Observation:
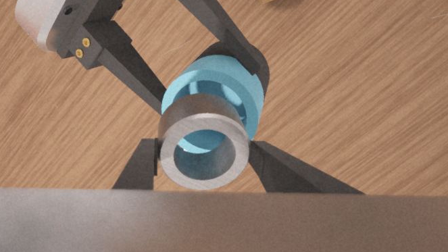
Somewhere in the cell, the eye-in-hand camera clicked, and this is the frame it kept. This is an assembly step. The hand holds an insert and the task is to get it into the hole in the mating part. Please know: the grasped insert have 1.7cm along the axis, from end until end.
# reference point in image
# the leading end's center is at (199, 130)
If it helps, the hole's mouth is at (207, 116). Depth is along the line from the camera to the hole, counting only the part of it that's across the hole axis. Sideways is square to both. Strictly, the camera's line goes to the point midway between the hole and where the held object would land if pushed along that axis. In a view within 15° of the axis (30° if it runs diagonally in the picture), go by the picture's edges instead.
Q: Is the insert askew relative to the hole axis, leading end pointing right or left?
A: Left
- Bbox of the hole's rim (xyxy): [171, 80, 246, 150]
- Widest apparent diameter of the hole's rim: 78 px
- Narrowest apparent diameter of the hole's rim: 67 px
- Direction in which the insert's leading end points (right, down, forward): [0.01, -0.47, 0.88]
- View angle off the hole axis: 29°
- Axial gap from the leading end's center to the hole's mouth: 13.0 mm
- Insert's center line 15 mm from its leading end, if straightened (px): (188, 150)
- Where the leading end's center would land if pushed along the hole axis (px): (207, 116)
